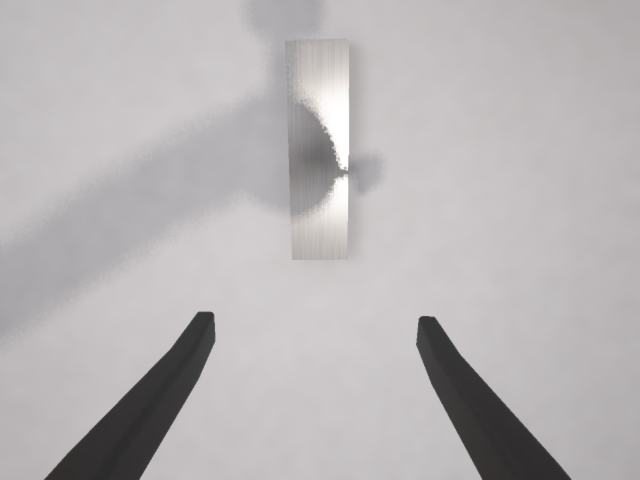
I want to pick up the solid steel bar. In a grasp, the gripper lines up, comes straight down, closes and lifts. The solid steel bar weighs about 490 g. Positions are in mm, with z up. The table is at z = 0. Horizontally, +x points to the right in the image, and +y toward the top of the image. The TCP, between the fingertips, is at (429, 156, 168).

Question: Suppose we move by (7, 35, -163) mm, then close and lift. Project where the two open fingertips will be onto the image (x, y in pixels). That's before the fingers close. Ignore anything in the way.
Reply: (276, 158) and (381, 160)

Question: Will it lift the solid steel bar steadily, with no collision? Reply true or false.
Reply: true
